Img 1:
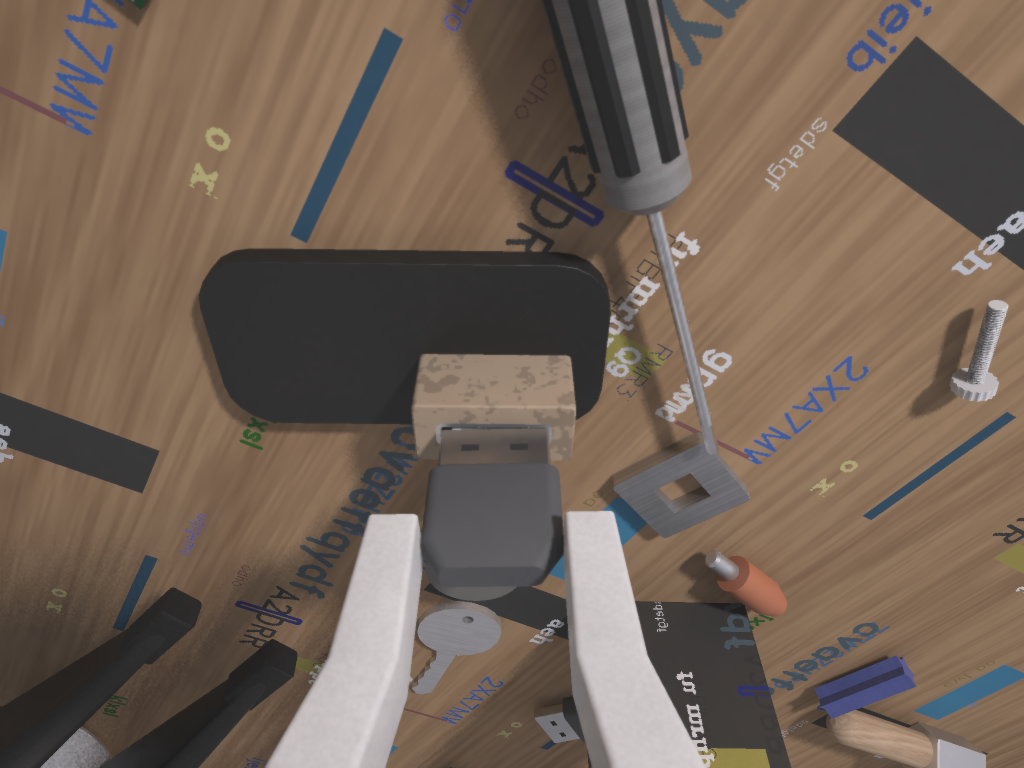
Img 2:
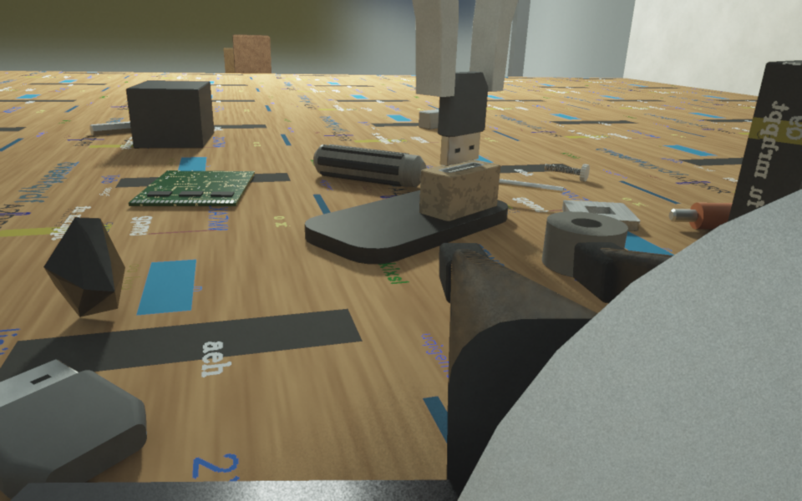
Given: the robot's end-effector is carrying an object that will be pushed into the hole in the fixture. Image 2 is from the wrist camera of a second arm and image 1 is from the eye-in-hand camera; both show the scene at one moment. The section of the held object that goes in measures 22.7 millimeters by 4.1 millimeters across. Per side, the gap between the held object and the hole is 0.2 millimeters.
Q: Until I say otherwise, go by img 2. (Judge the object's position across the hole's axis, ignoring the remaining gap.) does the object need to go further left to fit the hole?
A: no
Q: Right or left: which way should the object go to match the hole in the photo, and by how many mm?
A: Right, 1.1 mm
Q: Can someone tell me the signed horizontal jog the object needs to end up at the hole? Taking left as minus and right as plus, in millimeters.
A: +1.1 mm
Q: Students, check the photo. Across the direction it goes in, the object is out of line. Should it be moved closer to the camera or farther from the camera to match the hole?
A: Closer
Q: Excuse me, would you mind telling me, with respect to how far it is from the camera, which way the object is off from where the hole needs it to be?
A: Too far from the camera
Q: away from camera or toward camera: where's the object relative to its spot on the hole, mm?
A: away from camera, 1.3 mm
